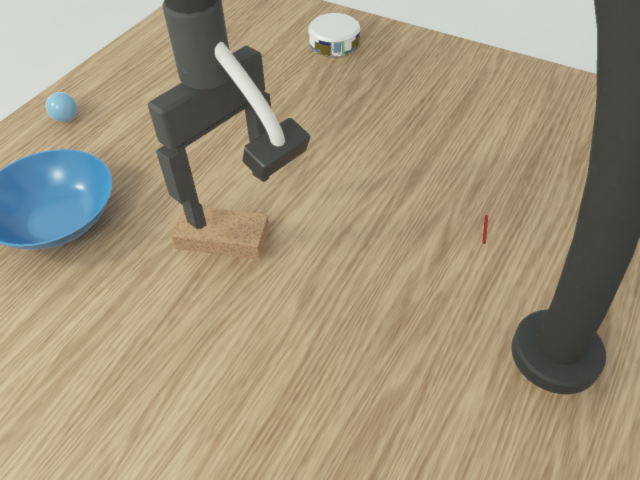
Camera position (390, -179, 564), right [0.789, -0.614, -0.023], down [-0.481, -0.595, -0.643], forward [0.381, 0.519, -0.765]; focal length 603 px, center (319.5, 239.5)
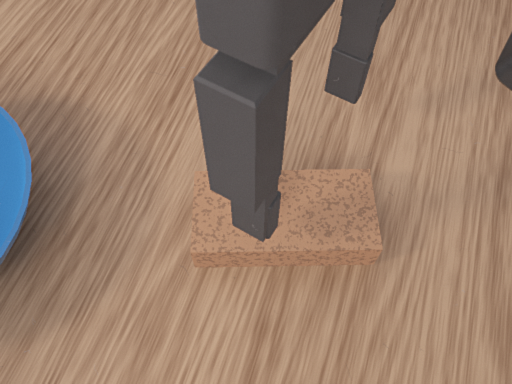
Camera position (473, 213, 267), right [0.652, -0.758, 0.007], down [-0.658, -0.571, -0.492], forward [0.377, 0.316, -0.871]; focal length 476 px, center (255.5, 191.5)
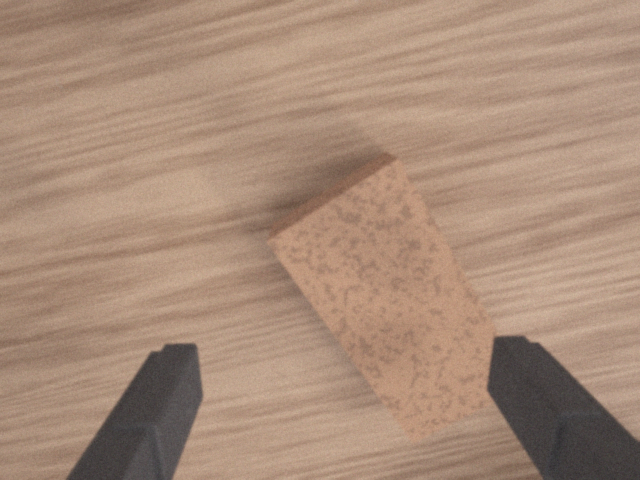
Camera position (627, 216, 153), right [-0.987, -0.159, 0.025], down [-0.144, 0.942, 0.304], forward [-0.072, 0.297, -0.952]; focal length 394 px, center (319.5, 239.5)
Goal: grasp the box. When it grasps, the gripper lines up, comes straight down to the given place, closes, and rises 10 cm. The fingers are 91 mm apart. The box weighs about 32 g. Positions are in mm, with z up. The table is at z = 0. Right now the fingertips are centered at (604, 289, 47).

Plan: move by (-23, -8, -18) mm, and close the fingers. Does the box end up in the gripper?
No

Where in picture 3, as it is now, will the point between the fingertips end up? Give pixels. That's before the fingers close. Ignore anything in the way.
(408, 323)
